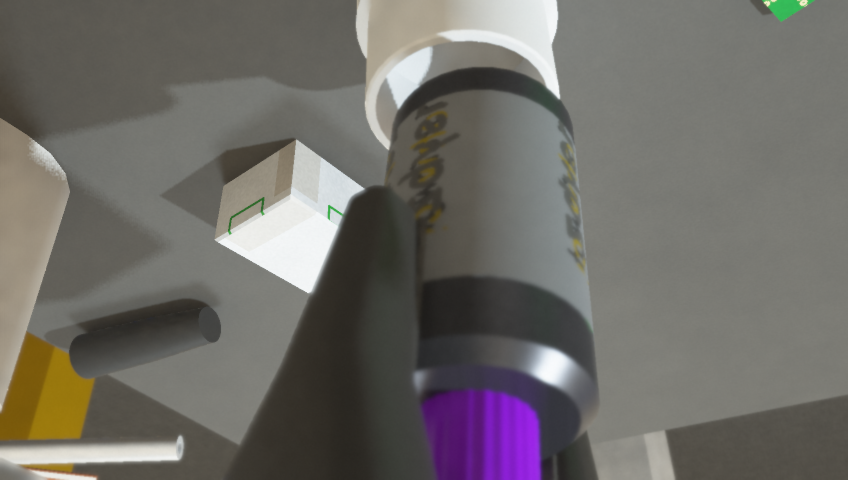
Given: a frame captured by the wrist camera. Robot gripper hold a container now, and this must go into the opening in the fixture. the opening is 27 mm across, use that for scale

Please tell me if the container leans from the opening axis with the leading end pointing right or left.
right
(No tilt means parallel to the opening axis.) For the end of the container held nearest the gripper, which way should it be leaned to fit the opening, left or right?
right
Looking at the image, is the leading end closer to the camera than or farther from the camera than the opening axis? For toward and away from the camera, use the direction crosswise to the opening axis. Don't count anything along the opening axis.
closer
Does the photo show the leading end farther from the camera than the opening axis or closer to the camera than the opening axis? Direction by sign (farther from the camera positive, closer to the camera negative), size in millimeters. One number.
-4.1
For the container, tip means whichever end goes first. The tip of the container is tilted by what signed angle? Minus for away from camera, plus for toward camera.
-6°
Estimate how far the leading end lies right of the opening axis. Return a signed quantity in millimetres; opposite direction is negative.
2.7
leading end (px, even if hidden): (481,133)
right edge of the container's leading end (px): (558,129)
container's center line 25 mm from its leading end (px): (479,265)
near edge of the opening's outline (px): (456,41)
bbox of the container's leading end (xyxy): [406, 70, 557, 187]
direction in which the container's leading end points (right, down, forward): [0.06, -0.74, 0.67]
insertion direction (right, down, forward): [-0.02, -0.81, 0.59]
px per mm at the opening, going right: 6.4
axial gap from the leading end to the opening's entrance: 9.2 mm
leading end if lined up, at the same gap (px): (465,153)
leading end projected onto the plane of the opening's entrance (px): (477,88)
